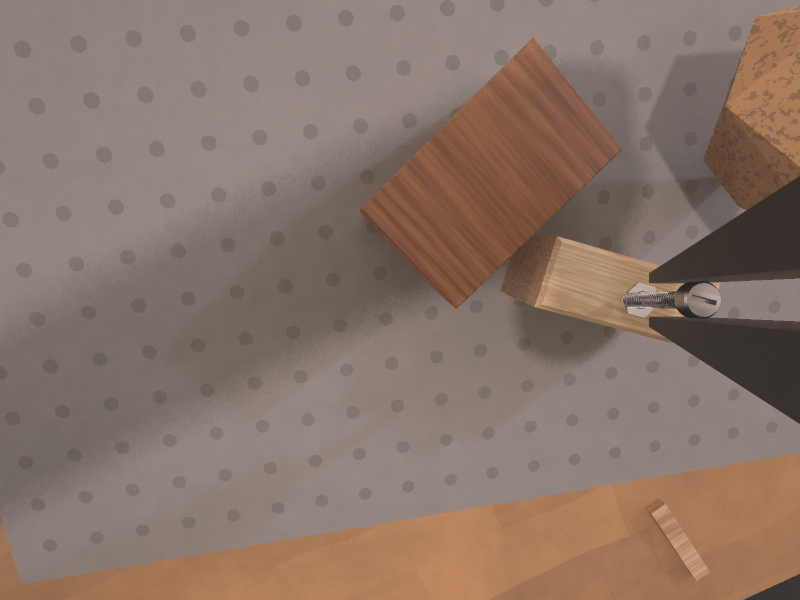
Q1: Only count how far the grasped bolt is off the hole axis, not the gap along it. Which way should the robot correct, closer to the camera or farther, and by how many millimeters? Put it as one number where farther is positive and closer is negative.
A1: +7.1 mm
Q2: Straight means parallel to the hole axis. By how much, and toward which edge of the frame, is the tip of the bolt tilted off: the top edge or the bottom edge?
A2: 8° toward the bottom edge
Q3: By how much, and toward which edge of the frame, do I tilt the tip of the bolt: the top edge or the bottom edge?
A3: 8° toward the top edge
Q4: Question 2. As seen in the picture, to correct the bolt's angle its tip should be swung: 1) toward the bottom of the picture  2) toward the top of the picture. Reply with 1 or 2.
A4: 2
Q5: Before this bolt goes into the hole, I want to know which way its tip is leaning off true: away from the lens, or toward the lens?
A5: Away from the lens
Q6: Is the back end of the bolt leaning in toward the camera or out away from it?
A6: toward
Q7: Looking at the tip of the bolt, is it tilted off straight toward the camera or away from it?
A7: Away
